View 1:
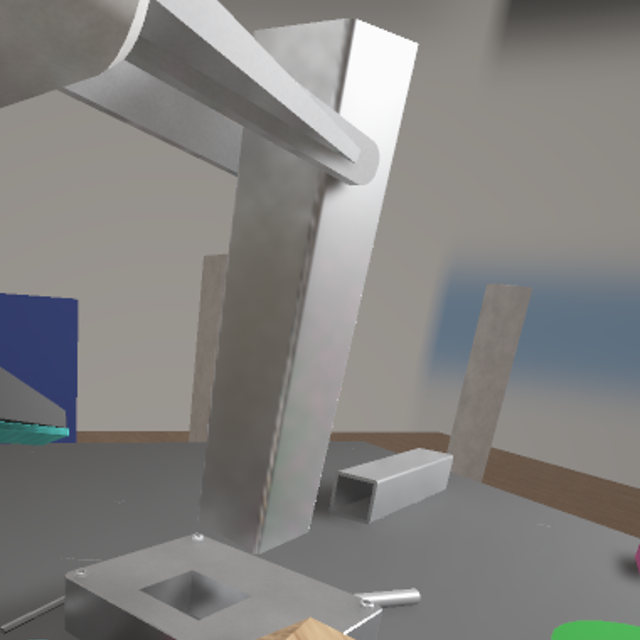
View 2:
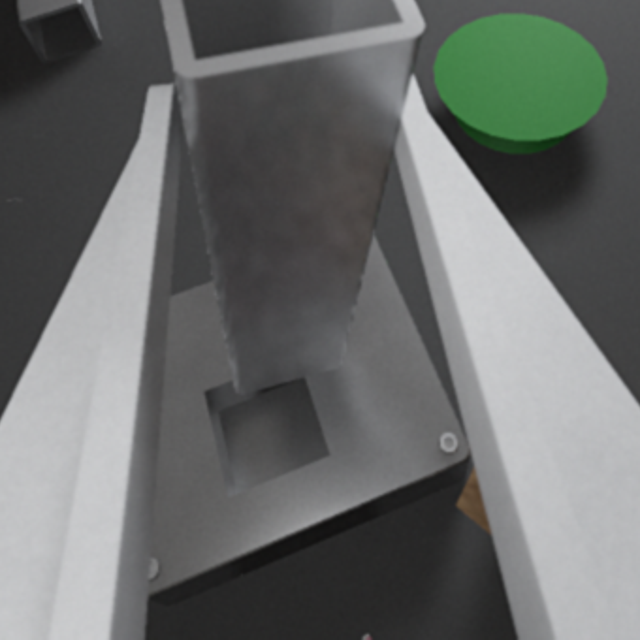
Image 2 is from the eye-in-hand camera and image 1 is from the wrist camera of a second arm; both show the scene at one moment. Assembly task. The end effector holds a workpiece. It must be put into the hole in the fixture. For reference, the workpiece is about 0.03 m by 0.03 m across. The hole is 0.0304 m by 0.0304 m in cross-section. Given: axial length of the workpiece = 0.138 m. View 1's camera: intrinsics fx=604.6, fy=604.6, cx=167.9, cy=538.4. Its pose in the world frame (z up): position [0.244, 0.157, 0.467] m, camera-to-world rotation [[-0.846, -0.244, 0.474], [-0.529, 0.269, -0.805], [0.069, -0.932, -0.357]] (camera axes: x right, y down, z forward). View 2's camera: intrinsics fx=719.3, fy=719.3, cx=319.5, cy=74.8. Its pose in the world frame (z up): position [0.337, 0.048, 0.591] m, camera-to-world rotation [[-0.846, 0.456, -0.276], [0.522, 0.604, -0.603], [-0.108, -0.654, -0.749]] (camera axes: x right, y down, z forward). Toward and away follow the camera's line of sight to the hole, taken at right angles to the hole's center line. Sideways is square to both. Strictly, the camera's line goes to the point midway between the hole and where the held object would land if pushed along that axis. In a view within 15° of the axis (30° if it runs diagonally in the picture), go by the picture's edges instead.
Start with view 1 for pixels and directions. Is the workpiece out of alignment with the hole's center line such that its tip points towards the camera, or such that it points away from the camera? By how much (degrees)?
Away, 9°

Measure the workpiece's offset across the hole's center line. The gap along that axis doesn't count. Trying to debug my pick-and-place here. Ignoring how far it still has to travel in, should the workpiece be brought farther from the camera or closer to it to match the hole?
Closer

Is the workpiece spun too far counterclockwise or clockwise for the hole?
Clockwise

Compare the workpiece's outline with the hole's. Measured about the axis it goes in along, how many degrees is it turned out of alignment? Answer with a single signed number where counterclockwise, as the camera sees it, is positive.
-4 degrees

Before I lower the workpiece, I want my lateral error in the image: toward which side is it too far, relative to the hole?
The right.

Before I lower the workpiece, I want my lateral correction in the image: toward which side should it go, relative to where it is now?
The left.

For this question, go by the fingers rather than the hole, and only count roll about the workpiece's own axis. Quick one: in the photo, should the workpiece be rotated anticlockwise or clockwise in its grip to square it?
It should be rotated clockwise in its grip.

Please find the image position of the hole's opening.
(195, 593)

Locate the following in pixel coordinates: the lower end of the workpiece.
(252, 524)

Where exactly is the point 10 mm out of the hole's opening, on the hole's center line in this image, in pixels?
(197, 568)

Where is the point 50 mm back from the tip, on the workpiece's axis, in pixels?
(275, 389)

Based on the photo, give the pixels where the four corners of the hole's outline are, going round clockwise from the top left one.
(138, 589), (192, 570), (251, 596), (198, 620)

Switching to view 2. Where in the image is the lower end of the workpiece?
(277, 326)

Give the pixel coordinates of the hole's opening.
(264, 422)

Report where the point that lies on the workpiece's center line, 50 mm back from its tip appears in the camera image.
(277, 253)

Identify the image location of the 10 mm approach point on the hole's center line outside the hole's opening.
(258, 411)

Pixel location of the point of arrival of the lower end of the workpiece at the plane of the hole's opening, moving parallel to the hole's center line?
(291, 362)

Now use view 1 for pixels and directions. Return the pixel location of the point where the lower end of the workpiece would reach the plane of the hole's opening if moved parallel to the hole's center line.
(244, 595)
